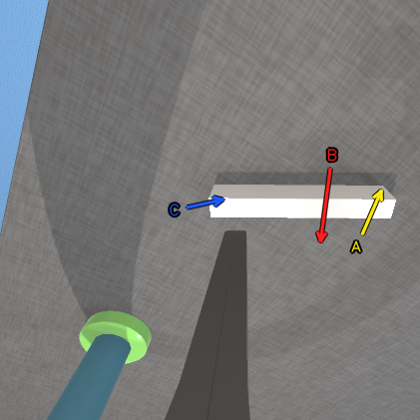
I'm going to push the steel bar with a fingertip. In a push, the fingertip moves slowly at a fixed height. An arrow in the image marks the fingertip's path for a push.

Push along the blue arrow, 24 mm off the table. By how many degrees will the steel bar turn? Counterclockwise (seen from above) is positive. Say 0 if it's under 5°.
0
